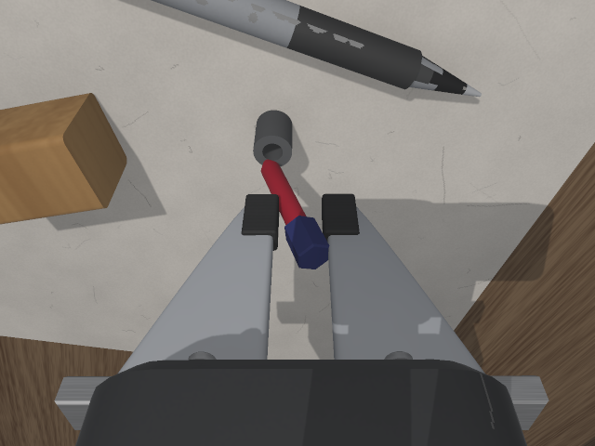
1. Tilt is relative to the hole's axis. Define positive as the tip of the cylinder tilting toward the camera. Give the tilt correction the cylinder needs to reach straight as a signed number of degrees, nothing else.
2
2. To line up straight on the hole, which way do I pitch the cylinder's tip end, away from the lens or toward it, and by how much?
Toward the lens, 2°
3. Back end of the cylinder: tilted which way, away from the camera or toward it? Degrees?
Toward the camera, 2°
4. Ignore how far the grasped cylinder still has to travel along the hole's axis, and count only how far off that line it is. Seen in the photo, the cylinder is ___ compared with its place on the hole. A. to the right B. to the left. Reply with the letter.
B
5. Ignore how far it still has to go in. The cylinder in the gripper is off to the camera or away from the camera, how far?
Away from the camera, 4.0 mm.
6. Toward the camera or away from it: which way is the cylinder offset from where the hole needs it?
Away
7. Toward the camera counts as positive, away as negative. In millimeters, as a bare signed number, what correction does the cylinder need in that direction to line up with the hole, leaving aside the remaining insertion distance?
4.0
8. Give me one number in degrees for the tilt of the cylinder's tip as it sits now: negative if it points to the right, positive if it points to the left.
+19°
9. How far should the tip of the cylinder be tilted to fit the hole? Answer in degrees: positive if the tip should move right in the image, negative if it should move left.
+19°
